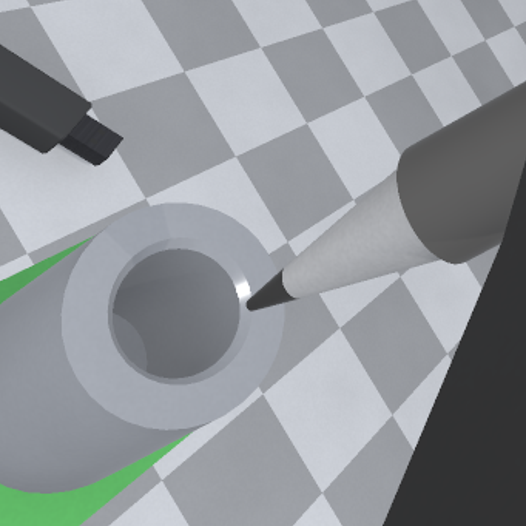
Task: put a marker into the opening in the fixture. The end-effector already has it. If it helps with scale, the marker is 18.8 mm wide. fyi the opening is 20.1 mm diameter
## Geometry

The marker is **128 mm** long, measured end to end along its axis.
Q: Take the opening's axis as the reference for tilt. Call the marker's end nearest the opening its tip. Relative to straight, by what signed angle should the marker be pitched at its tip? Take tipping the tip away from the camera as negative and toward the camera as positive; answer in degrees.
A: -11°

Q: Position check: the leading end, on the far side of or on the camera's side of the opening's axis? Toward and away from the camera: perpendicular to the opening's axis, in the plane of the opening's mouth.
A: Far side
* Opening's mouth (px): (185, 307)
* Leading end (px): (250, 305)
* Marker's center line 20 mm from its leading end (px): (352, 249)
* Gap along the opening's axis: 0.0102 m
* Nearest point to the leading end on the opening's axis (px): (224, 283)
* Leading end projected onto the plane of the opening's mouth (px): (211, 328)
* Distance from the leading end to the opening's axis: 0.0054 m
